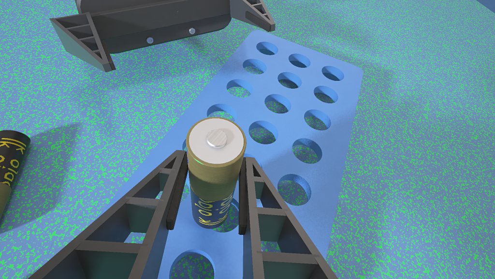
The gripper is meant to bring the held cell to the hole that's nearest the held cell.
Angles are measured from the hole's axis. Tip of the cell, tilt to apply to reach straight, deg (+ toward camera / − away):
3°

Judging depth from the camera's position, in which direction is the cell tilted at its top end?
Toward the camera's position

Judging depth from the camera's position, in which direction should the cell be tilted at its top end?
Away from the camera's position

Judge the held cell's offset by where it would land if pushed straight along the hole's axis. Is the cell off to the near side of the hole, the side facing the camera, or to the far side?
near

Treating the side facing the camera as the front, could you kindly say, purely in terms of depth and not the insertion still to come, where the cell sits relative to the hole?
In front of it

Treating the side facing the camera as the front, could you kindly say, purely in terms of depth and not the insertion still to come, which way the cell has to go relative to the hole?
Toward the back

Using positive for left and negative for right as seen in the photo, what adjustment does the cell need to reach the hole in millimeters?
-6.4 mm

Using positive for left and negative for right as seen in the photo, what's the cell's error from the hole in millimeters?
+6.4 mm

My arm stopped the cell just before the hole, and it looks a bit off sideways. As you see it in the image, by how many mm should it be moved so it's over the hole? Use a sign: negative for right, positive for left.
-6.4 mm
